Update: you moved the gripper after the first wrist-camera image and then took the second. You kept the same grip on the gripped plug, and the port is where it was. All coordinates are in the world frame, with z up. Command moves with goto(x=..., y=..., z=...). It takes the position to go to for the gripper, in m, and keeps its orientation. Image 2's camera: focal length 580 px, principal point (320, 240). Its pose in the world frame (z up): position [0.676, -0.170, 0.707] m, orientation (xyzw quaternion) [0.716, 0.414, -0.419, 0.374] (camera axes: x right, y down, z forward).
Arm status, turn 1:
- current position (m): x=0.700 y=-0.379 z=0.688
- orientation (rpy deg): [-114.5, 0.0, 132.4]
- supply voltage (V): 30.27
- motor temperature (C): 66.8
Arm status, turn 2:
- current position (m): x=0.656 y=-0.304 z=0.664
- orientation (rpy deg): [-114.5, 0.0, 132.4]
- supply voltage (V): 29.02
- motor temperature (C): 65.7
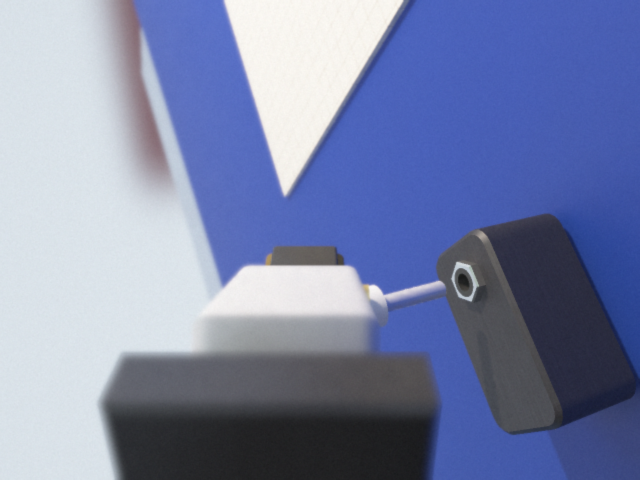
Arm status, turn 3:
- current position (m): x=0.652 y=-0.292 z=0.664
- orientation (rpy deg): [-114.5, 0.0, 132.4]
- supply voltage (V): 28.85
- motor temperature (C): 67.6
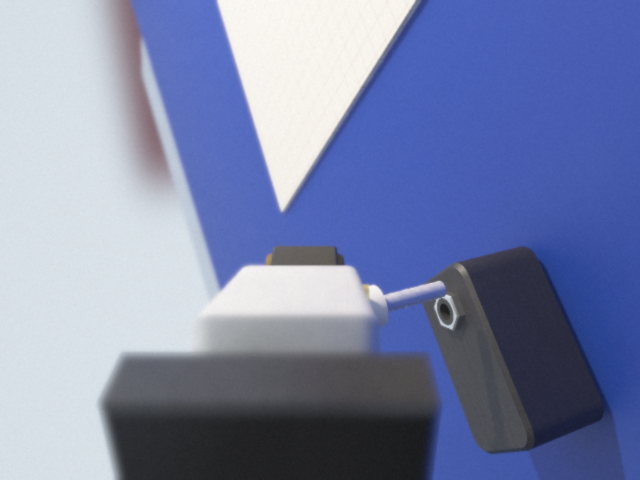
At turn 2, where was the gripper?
x=0.656 y=-0.304 z=0.664
